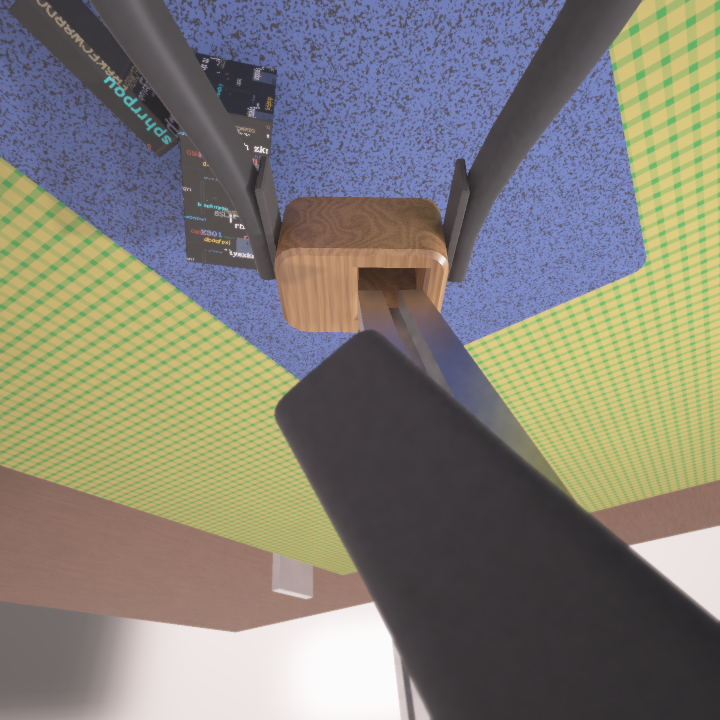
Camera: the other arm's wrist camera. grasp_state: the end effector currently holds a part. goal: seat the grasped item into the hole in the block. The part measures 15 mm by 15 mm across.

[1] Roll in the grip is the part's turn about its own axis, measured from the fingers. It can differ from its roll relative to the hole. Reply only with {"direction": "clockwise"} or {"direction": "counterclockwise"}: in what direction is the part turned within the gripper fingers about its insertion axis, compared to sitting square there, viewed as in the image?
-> {"direction": "clockwise"}
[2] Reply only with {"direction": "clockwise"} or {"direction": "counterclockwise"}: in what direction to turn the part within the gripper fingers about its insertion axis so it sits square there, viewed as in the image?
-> {"direction": "counterclockwise"}
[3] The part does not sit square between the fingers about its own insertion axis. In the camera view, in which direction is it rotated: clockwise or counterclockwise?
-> Clockwise
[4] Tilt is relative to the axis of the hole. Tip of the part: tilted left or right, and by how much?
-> Left by 5°
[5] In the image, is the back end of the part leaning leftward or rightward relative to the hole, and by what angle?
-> Rightward, 5°
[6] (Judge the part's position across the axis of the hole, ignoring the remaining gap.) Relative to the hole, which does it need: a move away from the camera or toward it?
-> away
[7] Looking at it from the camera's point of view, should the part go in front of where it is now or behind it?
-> behind
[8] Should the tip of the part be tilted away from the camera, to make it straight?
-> No
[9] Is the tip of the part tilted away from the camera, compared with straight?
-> Yes
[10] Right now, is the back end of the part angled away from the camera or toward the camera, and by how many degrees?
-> Toward the camera, 30 degrees
